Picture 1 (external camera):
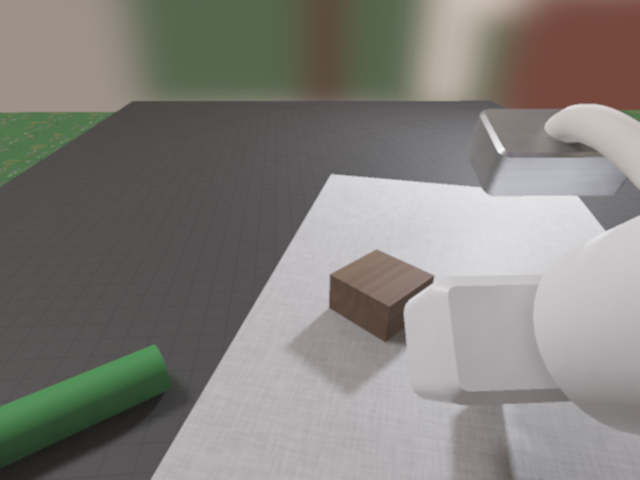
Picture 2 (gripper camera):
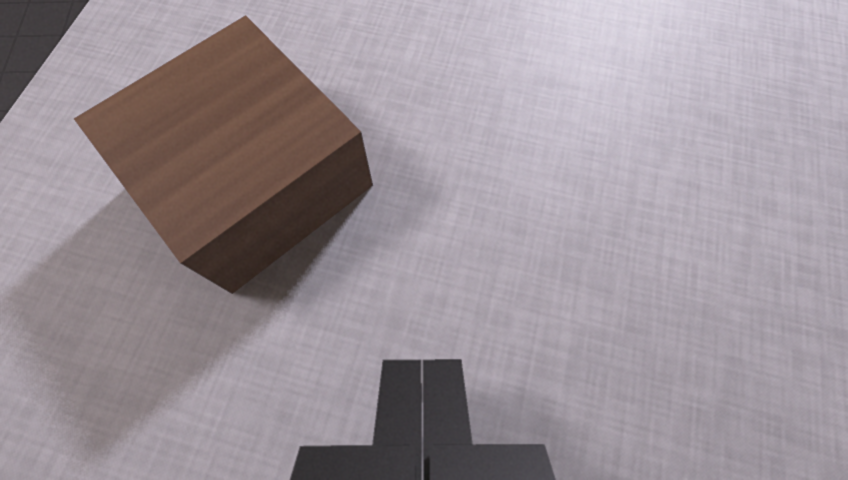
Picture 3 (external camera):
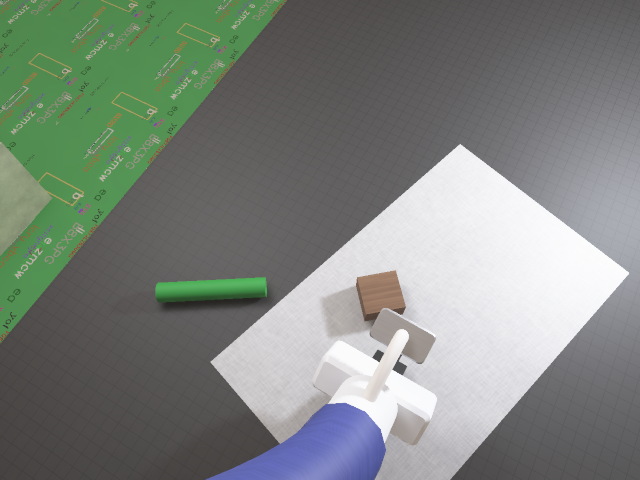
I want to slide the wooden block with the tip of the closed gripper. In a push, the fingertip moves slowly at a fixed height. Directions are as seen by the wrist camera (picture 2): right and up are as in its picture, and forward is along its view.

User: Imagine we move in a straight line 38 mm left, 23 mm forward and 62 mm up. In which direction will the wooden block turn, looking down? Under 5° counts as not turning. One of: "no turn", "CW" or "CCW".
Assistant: CCW

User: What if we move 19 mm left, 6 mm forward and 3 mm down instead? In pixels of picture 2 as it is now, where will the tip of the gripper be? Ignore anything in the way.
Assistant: (341, 404)

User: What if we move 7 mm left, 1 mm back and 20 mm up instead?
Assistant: (392, 309)

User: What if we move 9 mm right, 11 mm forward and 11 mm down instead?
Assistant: (460, 427)
